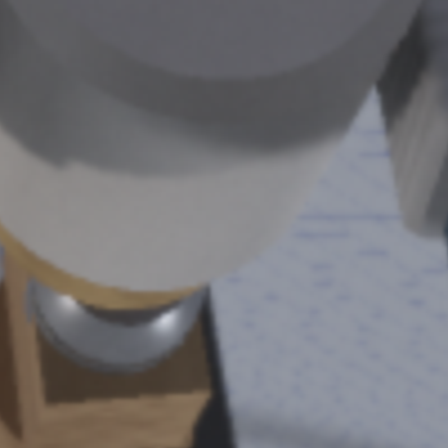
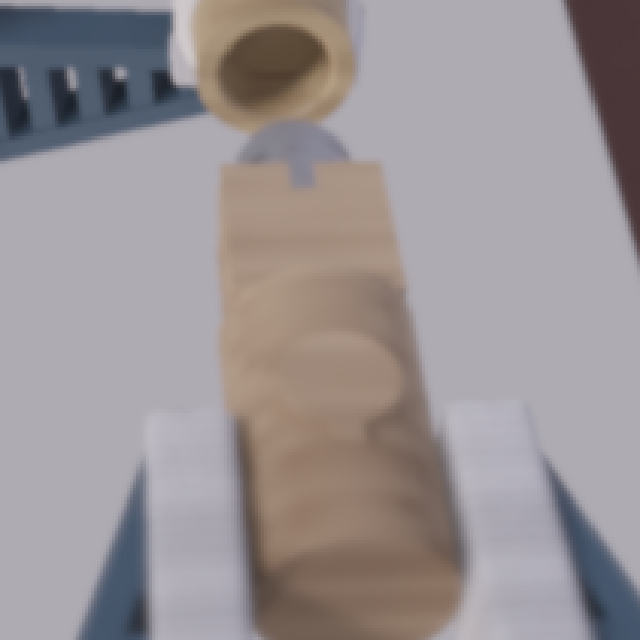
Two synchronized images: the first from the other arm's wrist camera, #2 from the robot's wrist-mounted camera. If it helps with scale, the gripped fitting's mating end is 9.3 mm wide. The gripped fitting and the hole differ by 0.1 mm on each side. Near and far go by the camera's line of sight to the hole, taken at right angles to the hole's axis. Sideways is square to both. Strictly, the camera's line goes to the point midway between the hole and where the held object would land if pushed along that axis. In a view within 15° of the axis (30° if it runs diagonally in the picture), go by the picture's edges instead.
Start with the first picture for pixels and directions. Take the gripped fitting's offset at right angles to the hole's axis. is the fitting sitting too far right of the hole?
yes

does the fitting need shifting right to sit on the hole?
no
